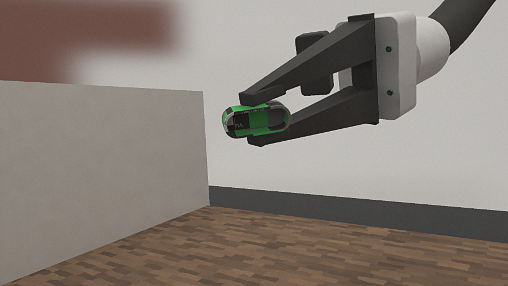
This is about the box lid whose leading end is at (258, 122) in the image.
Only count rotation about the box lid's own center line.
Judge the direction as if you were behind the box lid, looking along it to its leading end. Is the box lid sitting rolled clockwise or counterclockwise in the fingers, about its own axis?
Counterclockwise
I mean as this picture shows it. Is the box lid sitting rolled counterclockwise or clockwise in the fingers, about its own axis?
Clockwise
